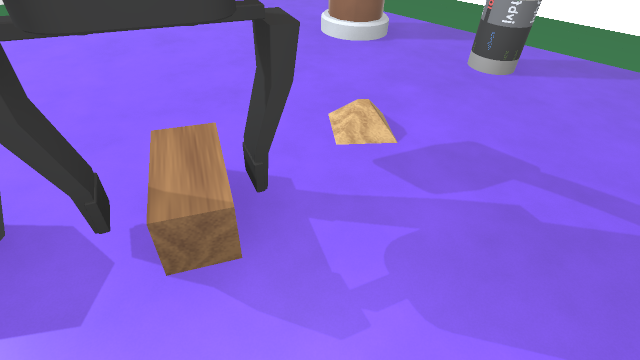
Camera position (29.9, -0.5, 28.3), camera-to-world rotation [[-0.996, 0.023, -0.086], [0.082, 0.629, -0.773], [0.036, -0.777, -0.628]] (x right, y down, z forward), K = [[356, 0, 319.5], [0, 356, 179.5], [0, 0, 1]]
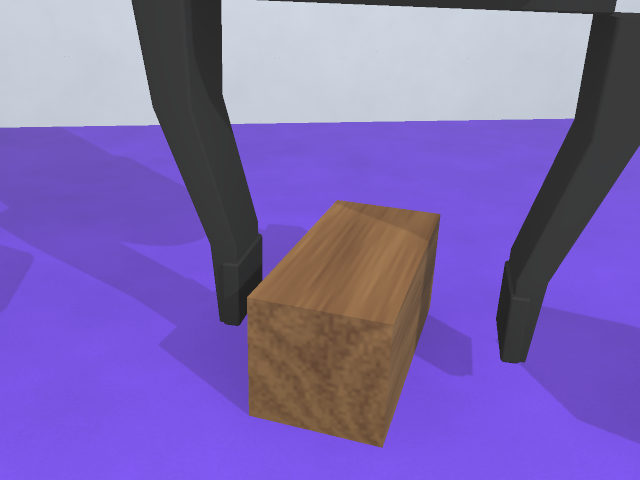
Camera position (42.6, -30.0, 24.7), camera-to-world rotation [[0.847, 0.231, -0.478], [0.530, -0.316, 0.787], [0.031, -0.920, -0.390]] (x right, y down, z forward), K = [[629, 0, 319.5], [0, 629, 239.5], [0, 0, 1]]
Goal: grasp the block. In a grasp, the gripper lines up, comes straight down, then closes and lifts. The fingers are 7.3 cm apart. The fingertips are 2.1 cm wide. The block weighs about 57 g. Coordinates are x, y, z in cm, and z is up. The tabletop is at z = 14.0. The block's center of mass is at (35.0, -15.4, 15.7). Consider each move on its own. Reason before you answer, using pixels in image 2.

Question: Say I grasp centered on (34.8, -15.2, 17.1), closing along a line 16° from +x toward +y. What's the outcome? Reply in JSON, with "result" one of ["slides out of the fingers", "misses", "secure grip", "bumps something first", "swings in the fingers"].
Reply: Open fingertips: (239, 241) and (483, 277)
Their height above the table: 3.1 cm
Way in: clear.
The fingers overlap it by 0.4 cm from their tips.
Width at the pads: 3.5 cm
Once gripped, the pads press on it head-on.
Weight: about 57 g
Center of mass: (356, 302), 0.2 cm horizontally from the middle of where it's gripped
The pads can hold that.
Answer: {"result": "secure grip"}

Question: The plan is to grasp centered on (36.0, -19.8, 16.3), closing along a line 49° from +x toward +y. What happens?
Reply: Open fingertips: (138, 395) and (445, 349)
Their height above the table: 2.3 cm
Way in: clear.
The fingers overlap it by 1.2 cm from their tips.
They meet a corner or a slope.
That's too steep for friction to hold.
Answer: It slips out as the fingers close.
